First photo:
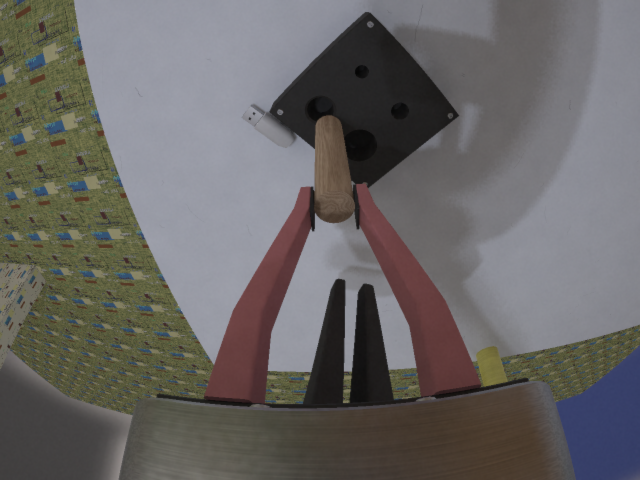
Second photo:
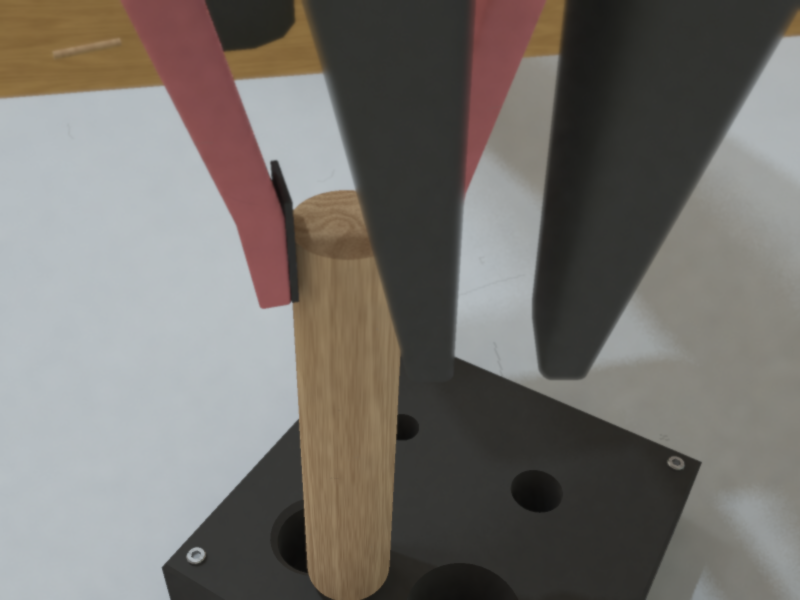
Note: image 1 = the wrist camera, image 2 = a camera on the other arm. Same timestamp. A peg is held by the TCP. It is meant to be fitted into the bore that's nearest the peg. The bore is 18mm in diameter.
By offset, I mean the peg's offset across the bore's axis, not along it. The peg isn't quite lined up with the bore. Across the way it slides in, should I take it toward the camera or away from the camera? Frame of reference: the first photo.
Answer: toward

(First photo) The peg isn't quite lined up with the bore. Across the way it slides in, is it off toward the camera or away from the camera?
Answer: away

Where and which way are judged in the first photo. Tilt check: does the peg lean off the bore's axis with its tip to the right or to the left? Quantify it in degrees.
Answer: Left, 1°

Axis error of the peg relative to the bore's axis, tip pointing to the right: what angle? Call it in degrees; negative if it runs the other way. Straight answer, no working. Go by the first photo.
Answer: -1
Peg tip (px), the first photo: [328, 127]
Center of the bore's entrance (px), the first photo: [320, 110]
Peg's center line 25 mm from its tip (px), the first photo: [329, 142]
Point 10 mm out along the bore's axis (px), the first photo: [320, 115]
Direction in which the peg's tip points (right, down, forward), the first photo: [-0.01, -0.67, 0.74]
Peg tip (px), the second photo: [348, 564]
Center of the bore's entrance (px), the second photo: [316, 534]
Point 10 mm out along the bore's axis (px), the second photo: [315, 508]
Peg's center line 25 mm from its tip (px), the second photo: [348, 494]
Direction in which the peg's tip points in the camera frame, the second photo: [-0.04, 0.76, 0.65]
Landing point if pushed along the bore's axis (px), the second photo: [348, 573]
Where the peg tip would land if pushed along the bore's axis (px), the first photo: [328, 125]
